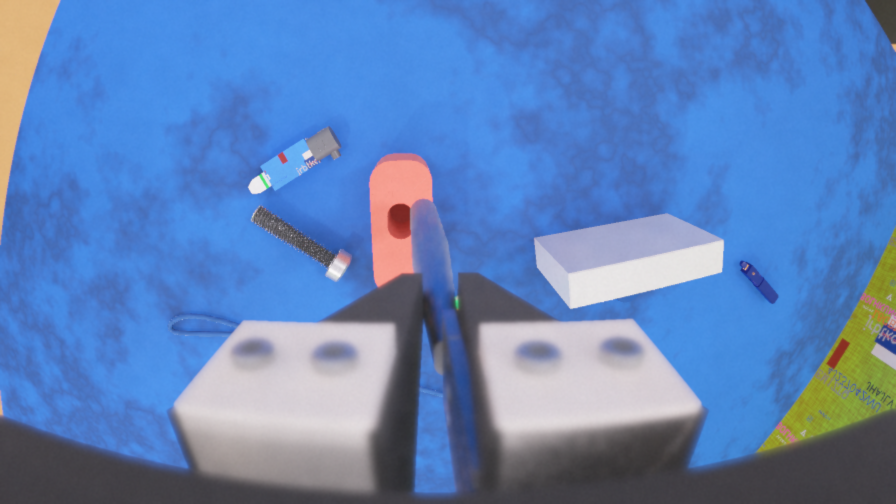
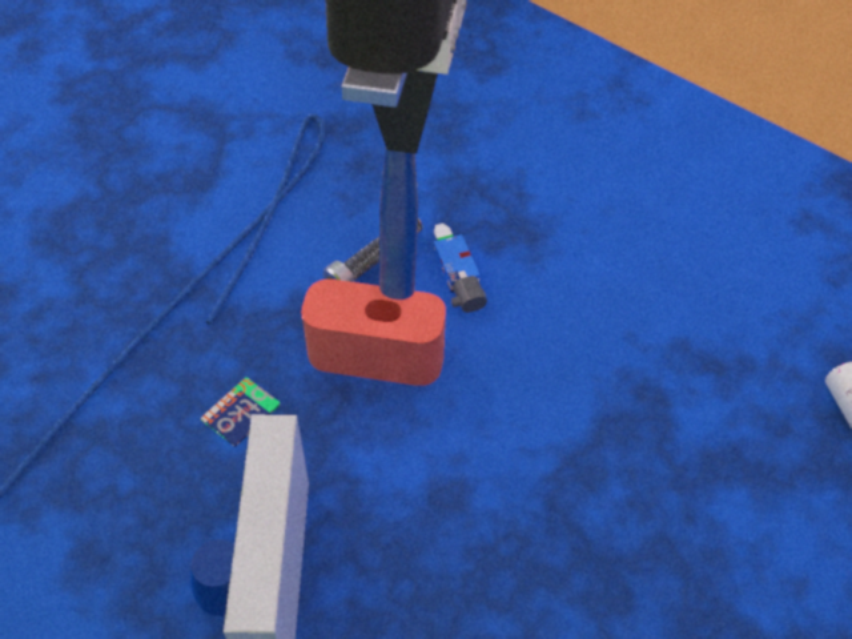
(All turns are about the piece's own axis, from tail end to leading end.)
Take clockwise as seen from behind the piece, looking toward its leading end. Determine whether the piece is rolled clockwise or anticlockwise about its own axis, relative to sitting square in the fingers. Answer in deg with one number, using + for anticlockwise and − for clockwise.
0
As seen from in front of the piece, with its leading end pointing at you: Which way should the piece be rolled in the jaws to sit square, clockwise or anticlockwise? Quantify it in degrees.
0 deg
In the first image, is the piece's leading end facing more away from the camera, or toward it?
Away
